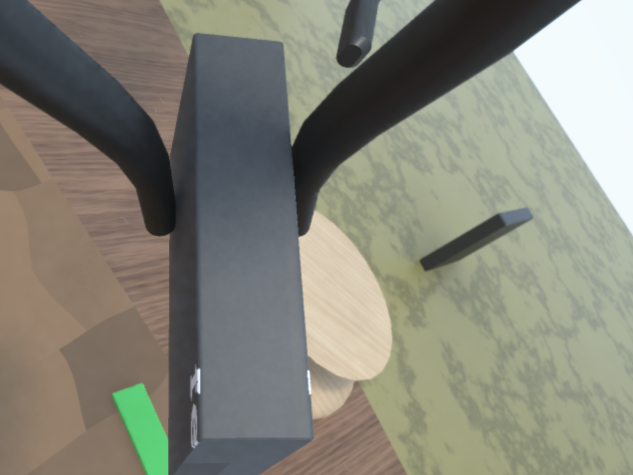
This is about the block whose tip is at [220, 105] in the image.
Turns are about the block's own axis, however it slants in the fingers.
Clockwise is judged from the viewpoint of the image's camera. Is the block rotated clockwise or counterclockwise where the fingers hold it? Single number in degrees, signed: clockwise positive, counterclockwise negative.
10
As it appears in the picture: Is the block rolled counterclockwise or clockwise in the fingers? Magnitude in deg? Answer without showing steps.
clockwise, 10 degrees
